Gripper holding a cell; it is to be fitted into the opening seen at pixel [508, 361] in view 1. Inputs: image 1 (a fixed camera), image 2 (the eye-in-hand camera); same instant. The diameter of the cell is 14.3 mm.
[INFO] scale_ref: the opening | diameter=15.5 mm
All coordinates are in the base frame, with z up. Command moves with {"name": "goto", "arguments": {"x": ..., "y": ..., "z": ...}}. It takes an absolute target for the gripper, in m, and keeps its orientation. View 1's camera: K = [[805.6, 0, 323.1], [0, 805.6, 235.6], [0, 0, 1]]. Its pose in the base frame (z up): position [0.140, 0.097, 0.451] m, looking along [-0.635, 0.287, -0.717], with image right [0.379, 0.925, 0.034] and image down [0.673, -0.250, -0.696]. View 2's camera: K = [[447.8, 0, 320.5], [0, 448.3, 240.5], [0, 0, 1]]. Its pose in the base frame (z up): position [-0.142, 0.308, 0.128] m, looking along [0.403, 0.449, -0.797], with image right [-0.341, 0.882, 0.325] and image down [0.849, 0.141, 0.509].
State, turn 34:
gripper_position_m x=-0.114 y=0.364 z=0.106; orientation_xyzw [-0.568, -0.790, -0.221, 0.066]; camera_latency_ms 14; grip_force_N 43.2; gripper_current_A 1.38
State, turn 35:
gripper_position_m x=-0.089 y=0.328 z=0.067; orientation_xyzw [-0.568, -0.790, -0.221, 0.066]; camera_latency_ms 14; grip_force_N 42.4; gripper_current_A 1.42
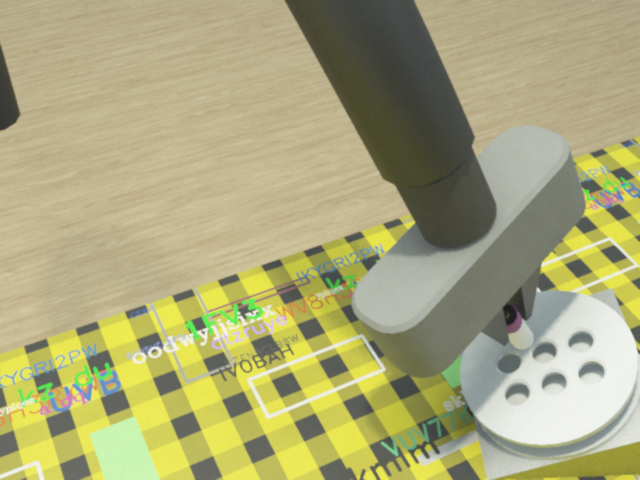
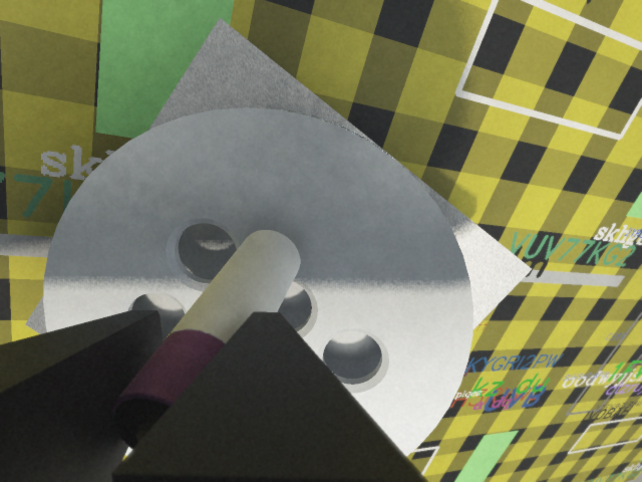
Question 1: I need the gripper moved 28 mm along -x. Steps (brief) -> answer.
Now at x=-0.089 y=0.328 z=0.067
Move by x=-0.028 y=0.000 z=0.000
x: -0.089 - 0.028 = -0.117
y: 0.328 + 0.000 = 0.328
z: 0.067 + 0.000 = 0.067
Answer: {"name": "goto", "arguments": {"x": -0.117, "y": 0.328, "z": 0.067}}
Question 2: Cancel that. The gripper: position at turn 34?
x=-0.114 y=0.364 z=0.106
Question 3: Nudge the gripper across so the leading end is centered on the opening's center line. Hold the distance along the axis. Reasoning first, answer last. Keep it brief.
Now at x=-0.089 y=0.328 z=0.067
Move by x=0.007 y=-0.014 z=-0.006
x: -0.089 + 0.007 = -0.082
y: 0.328 - 0.014 = 0.314
z: 0.067 - 0.006 = 0.061
Answer: {"name": "goto", "arguments": {"x": -0.082, "y": 0.314, "z": 0.061}}
